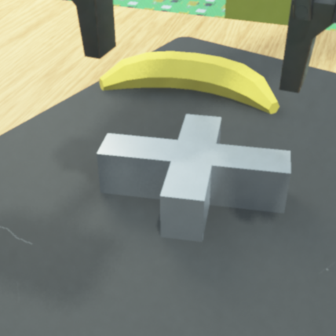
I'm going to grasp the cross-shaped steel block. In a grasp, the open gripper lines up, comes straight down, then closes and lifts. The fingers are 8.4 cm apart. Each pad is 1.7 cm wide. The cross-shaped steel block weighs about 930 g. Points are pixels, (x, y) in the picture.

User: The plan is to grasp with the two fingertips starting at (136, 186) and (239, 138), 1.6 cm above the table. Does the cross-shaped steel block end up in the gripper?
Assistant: Yes.
